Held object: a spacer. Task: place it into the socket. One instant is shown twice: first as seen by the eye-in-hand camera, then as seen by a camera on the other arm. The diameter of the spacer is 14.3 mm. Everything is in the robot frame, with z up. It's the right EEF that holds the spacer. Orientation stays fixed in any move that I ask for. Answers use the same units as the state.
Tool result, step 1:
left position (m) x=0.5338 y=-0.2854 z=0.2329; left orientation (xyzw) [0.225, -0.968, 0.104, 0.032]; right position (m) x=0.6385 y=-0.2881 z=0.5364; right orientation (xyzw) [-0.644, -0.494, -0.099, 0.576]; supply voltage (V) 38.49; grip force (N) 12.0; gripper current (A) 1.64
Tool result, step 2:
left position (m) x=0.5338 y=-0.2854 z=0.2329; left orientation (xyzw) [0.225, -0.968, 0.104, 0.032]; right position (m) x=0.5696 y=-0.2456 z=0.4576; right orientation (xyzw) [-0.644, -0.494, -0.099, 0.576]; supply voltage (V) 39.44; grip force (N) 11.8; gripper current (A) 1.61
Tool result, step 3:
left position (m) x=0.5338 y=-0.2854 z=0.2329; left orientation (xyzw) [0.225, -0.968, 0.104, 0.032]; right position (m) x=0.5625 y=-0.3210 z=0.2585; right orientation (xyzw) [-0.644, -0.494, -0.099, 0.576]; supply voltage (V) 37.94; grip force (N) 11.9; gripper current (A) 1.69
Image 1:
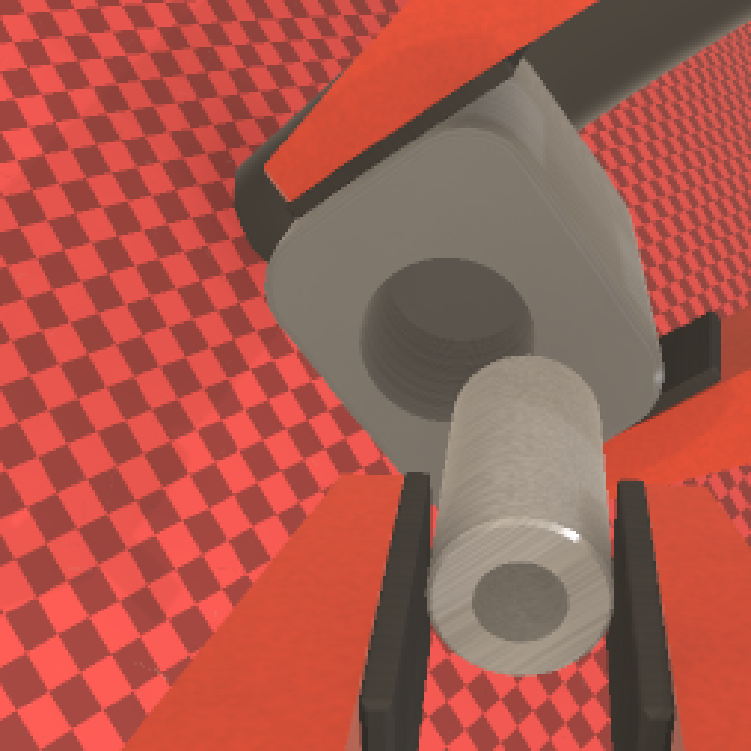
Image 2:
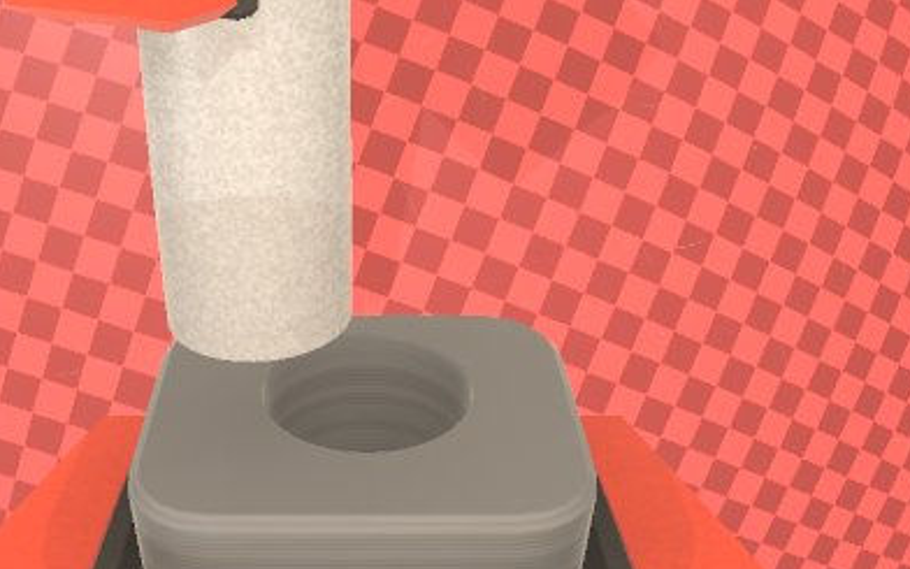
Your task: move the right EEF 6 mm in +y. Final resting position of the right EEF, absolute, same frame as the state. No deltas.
x=0.5625 y=-0.3150 z=0.2585
